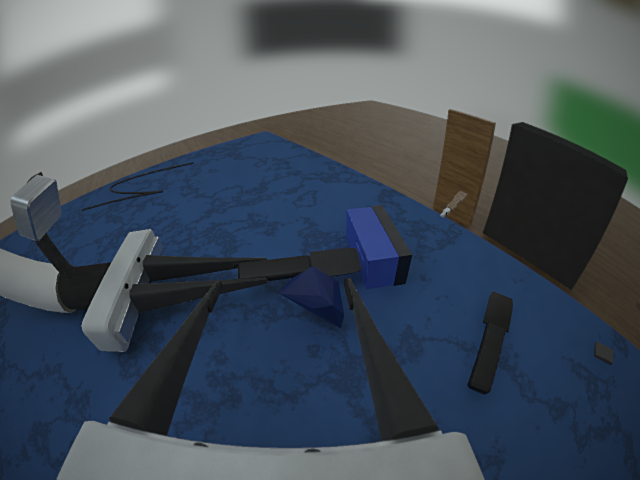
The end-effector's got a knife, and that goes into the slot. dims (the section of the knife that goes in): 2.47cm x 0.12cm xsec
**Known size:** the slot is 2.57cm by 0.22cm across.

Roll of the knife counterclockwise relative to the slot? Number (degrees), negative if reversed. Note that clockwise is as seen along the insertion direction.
-19
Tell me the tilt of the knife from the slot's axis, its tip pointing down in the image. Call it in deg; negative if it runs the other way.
0
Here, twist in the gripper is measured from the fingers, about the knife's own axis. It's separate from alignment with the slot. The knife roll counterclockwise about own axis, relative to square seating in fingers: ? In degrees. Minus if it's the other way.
-19
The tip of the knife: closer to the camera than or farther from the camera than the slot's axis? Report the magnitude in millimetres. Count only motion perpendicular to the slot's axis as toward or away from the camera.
Can't tell exactly from this view: probably between 21.0 mm closer and 4.0 mm closer. I'd look again from closer, or from another side.
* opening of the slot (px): (359, 249)
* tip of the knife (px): (359, 259)
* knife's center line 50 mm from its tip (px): (300, 266)
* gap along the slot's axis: 3.7 mm
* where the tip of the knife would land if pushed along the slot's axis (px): (363, 258)
